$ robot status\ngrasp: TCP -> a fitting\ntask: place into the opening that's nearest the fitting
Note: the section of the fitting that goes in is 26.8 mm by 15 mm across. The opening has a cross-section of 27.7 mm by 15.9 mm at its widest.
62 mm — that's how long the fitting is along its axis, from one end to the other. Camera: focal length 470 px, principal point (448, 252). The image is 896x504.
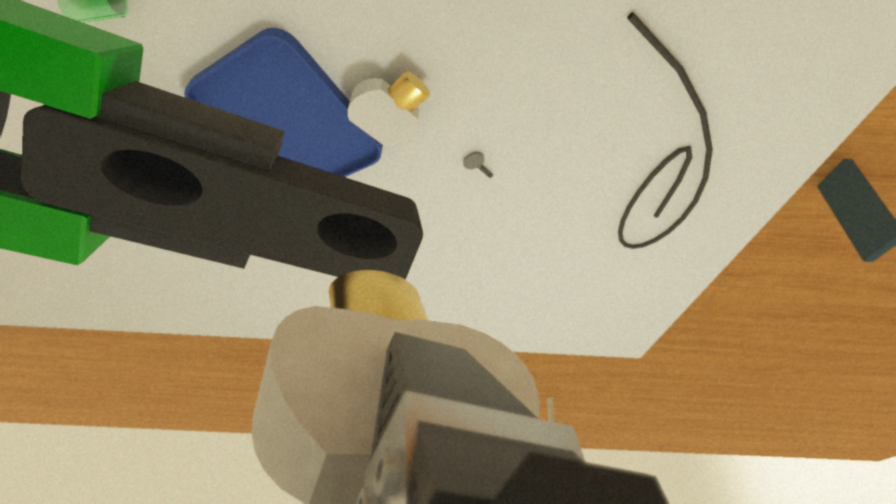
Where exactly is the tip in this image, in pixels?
(374, 291)

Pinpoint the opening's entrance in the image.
(357, 236)

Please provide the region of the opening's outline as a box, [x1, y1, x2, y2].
[316, 213, 397, 259]

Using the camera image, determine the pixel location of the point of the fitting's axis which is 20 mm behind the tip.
(385, 334)

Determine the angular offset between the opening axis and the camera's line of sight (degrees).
26 degrees

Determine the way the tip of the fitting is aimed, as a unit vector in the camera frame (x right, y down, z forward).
[-0.27, -0.48, 0.83]

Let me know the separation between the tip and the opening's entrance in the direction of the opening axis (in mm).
29.6 mm

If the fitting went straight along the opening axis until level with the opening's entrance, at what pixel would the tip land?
(373, 245)

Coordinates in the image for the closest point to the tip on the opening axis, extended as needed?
(356, 282)

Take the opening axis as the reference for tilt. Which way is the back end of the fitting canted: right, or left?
It's canted right.

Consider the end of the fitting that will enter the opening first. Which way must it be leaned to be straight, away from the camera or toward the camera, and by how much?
Away from the camera, 2°

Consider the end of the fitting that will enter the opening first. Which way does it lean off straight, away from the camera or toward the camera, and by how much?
Toward the camera, 2°

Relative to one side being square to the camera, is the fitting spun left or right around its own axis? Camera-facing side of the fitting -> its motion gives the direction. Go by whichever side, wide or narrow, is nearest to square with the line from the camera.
right

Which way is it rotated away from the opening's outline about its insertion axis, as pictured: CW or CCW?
CCW

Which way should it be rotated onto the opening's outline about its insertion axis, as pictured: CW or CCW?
CW

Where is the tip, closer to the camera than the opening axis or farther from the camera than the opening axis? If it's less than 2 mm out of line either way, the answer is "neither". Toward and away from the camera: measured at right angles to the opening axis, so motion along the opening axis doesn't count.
farther

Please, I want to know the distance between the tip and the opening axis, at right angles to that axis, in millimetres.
6.1 mm
